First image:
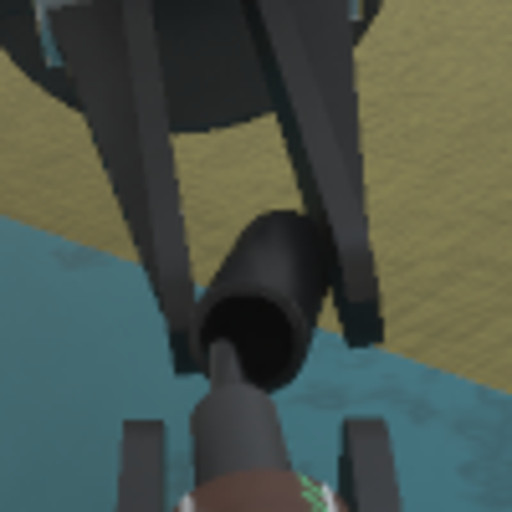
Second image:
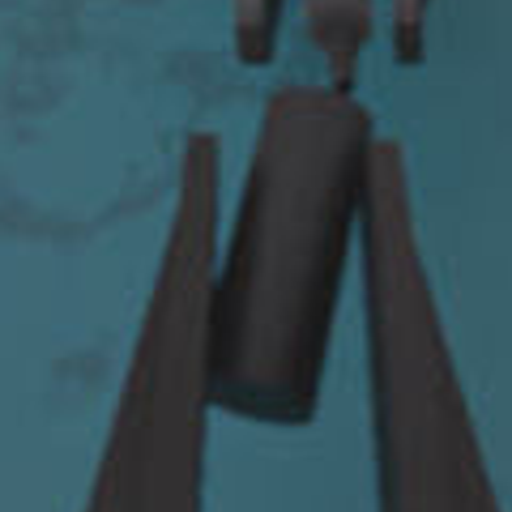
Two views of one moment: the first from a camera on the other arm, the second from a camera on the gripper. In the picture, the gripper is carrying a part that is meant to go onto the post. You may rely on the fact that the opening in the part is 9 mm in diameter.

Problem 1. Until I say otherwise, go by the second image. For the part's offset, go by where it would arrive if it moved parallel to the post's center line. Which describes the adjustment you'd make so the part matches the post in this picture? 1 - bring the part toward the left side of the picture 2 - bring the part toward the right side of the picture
2
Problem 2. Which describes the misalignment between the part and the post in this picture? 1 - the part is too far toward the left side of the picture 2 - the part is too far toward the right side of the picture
1
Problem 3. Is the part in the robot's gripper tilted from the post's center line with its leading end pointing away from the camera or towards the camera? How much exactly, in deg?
towards, 17.7°
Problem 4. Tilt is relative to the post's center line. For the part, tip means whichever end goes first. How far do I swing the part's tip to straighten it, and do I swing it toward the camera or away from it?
17.7°, away from the camera
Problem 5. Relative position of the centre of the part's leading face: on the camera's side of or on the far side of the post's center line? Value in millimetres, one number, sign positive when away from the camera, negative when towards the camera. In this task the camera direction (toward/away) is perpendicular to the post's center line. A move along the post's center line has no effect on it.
0.8
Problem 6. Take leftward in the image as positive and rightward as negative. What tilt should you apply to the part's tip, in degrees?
14.2°
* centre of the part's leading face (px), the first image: (247, 339)
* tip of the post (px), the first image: (222, 352)
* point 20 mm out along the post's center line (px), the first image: (202, 240)
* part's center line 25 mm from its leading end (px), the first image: (279, 269)
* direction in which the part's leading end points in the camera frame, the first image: [-0.18, 0.15, -0.97]
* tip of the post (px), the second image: (344, 88)
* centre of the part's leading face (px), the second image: (320, 113)
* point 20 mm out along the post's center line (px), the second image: (353, 234)
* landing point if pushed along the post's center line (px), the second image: (319, 95)
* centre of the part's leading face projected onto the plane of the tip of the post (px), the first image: (250, 356)
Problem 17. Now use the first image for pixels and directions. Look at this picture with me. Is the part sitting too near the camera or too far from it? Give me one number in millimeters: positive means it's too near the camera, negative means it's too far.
-1.1 mm
